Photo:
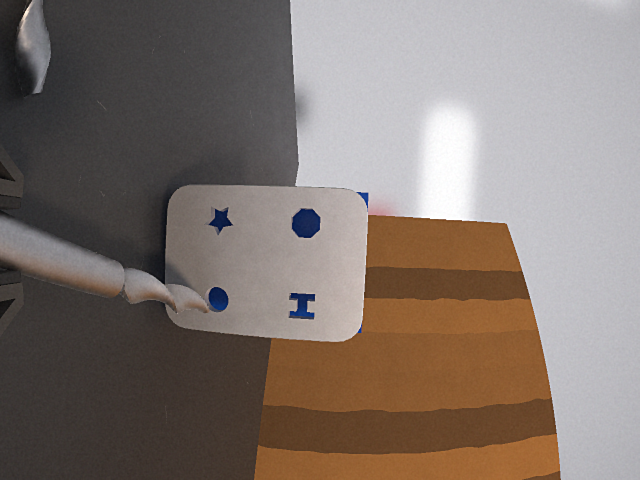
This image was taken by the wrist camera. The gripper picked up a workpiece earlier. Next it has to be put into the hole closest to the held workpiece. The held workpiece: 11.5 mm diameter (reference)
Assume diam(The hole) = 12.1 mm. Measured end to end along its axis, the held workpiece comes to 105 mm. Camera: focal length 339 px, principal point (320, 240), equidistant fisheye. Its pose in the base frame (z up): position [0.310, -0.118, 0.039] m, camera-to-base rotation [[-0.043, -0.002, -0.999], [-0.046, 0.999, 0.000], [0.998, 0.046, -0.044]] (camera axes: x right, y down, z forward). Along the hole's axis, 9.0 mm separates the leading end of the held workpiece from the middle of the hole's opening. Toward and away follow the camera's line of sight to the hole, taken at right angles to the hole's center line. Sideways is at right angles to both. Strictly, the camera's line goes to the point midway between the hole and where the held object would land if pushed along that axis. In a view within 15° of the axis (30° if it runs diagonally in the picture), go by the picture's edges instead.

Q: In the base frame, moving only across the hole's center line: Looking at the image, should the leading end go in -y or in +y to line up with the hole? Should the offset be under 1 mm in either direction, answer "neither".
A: -y
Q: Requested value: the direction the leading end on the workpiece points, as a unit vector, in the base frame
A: [-0.95, 0.29, 0.12]
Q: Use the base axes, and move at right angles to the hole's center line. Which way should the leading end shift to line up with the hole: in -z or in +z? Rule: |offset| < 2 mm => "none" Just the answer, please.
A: +z
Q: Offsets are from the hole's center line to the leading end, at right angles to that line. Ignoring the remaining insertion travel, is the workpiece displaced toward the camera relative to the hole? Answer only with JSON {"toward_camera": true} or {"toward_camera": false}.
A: {"toward_camera": false}
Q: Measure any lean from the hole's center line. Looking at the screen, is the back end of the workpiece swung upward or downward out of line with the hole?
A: upward
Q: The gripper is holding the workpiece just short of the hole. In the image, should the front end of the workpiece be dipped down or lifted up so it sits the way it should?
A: up
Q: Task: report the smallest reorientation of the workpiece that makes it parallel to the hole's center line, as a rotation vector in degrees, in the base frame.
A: [0, -7, 17]
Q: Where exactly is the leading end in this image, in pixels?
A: (200, 305)
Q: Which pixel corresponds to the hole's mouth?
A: (216, 299)
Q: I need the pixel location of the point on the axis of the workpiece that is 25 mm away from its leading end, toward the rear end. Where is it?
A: (169, 296)
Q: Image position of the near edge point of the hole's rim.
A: (227, 294)
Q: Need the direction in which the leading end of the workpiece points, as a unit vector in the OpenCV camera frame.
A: [0.14, 0.29, 0.94]
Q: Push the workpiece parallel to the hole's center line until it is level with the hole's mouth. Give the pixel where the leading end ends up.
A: (207, 301)
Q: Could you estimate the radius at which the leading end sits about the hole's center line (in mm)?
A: 5
